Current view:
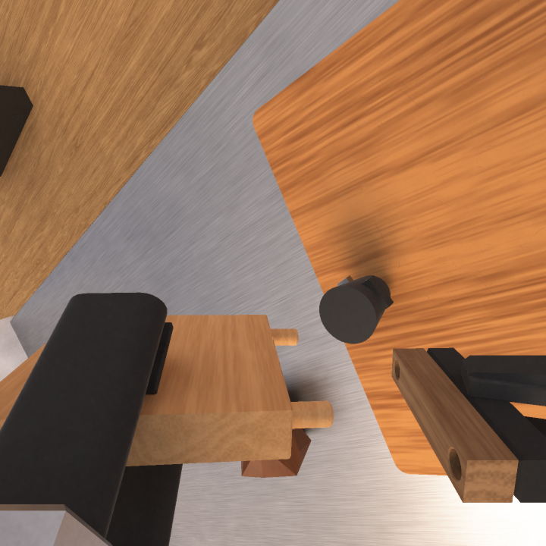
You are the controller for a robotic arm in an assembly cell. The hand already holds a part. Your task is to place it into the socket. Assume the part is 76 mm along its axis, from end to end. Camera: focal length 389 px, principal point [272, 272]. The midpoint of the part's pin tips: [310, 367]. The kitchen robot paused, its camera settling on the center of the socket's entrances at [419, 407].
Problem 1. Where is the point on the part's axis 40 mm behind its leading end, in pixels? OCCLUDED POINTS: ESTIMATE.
[170, 370]

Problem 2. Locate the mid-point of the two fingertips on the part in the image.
[140, 354]

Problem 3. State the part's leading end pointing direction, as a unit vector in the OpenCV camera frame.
[0.99, 0.01, 0.11]

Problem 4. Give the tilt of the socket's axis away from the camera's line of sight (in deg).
72°

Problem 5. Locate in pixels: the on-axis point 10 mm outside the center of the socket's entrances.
[386, 407]

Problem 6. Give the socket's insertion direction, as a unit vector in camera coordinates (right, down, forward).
[1.00, -0.02, -0.02]

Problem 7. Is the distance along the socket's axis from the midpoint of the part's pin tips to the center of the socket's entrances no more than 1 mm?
No

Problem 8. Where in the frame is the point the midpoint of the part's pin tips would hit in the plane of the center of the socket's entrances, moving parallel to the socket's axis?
[423, 366]

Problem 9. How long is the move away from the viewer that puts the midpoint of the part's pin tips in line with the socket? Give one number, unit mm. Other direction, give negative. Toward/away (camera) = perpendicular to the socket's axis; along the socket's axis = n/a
+7

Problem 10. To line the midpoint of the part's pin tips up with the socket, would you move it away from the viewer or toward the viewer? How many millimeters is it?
Away, 7 mm

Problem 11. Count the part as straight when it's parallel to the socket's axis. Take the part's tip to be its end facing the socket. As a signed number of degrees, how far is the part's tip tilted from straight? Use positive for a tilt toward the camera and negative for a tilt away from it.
-8°

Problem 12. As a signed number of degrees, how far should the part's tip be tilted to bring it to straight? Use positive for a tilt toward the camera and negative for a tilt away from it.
+8°

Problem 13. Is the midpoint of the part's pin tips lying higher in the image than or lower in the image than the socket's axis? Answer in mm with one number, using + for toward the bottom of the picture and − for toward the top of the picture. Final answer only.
-12

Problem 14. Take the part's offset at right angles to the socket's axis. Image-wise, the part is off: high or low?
High

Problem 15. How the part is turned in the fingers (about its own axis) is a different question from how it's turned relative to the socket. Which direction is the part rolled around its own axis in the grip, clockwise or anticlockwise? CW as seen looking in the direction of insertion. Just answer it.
Anticlockwise

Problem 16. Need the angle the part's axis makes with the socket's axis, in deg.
8°
